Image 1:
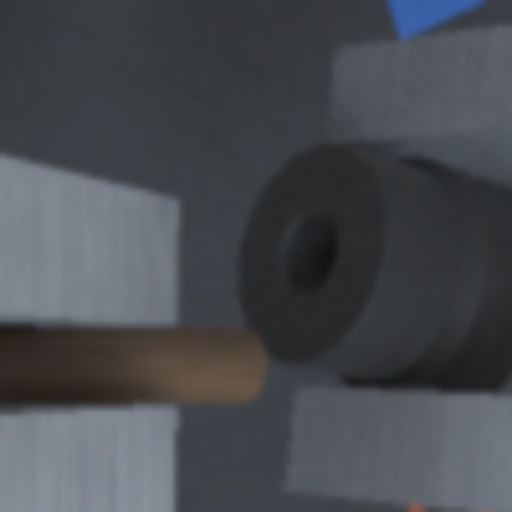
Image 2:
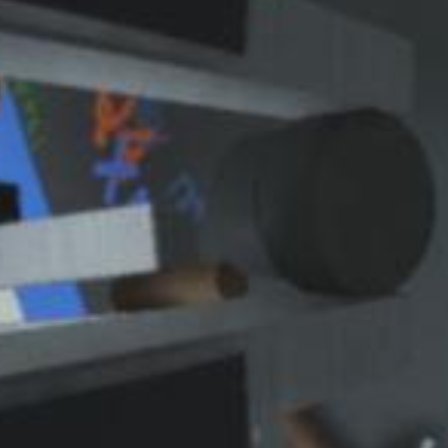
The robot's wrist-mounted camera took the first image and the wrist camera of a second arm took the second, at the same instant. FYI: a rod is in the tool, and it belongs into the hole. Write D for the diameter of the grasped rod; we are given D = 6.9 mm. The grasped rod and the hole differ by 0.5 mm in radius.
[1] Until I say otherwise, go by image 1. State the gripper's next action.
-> Swing the rod's rear end 8° up in the image, pivoting on its tip. Move the rod 11.7 mm up in the image and 2.7 mm farther from the camera. Then push it straight in.
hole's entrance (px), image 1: (307, 252)
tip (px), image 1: (242, 364)
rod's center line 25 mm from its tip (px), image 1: (3, 364)
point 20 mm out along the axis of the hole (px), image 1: (139, 208)
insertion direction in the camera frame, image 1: [0.72, 0.15, 0.68]
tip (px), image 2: (232, 281)
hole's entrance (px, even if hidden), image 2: (264, 204)
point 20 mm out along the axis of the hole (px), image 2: (184, 204)
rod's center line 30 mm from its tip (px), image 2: (130, 294)
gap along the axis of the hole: 6.9 mm
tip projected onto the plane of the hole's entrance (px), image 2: (262, 284)
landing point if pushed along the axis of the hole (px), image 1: (298, 374)
